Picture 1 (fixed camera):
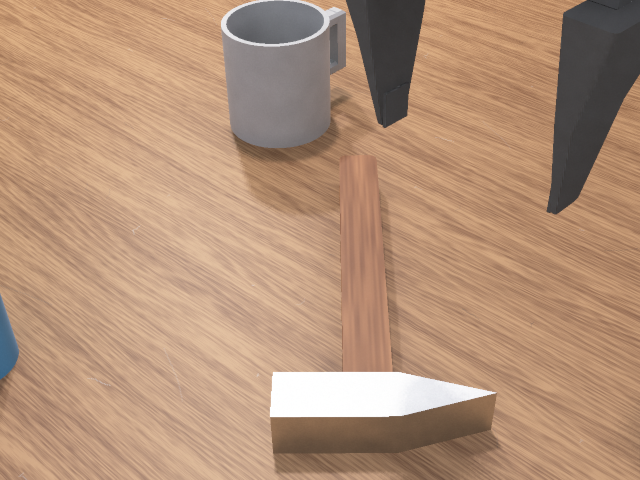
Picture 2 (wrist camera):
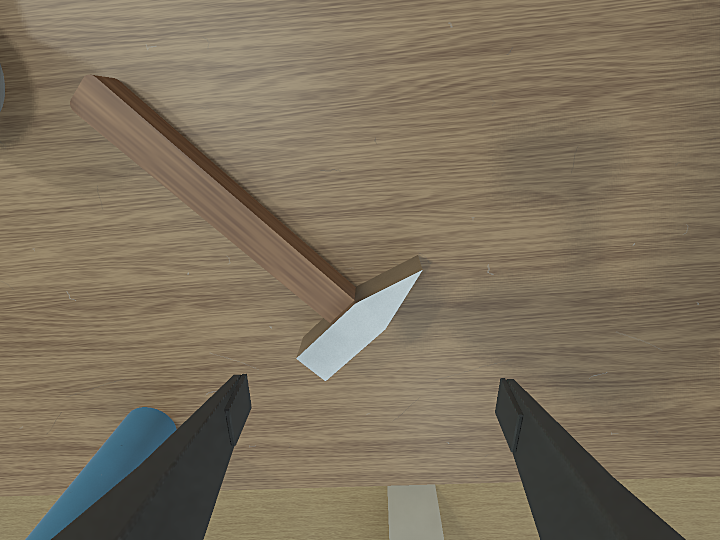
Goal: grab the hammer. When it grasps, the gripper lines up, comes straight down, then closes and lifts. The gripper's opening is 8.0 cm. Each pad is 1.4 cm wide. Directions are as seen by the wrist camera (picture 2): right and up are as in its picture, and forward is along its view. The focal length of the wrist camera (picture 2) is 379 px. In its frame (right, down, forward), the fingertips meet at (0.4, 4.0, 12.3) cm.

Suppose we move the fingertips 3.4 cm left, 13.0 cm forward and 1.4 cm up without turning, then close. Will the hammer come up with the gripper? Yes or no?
No
